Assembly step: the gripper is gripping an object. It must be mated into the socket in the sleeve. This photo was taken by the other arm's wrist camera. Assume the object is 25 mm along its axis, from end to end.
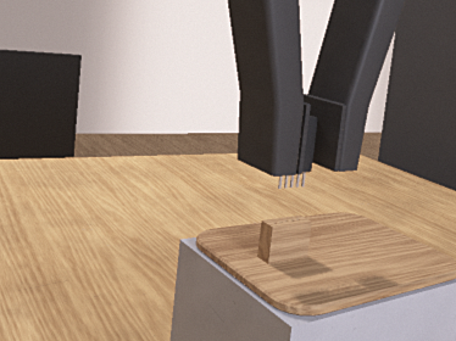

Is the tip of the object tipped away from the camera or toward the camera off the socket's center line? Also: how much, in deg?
Toward, 1°

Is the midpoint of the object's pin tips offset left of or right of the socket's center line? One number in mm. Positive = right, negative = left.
0.1

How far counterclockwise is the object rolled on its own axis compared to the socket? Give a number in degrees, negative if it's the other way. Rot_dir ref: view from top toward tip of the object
0

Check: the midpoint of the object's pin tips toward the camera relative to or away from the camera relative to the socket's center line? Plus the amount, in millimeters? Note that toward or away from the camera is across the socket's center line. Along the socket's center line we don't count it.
Toward, 0.1 mm
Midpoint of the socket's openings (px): [286, 220]
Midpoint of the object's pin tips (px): [291, 187]
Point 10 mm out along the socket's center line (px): [290, 193]

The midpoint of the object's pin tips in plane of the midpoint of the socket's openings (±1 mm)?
No
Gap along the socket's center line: 12.2 mm
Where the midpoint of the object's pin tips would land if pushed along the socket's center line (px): [287, 221]
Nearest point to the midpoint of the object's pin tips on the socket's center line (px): [290, 187]
